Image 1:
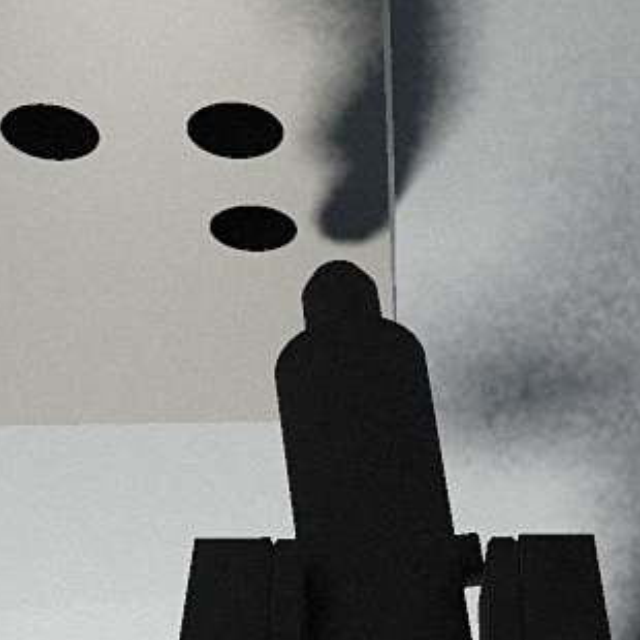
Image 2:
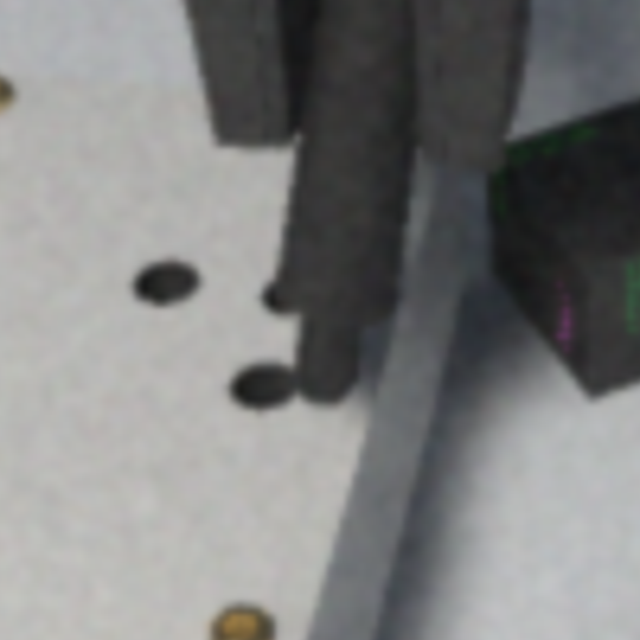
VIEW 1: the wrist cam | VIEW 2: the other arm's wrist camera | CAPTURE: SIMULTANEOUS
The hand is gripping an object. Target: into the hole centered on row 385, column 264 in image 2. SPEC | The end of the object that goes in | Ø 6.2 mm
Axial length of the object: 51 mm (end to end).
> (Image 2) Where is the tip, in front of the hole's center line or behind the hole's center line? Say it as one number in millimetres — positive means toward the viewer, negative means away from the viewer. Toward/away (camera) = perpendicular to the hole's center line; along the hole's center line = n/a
5

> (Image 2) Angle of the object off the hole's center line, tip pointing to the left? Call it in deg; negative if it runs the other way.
12

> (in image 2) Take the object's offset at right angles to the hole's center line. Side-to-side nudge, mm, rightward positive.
-5 mm

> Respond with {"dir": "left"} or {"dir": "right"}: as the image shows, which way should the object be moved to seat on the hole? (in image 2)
{"dir": "left"}

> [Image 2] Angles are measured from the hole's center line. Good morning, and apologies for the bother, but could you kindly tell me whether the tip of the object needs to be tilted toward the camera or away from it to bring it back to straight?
Away

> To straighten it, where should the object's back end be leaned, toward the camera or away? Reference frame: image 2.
It should be leaned toward the camera.
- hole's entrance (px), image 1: (253, 229)
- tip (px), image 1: (337, 279)
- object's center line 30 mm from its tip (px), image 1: (381, 573)
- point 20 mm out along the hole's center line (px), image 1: (243, 456)
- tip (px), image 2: (321, 396)
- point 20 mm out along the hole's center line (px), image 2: (247, 228)
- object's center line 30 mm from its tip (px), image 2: (362, 107)
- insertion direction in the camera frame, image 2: [0.02, 0.79, 0.61]
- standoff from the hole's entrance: 3 mm
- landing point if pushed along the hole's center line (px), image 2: (323, 417)
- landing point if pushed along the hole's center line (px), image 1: (337, 250)
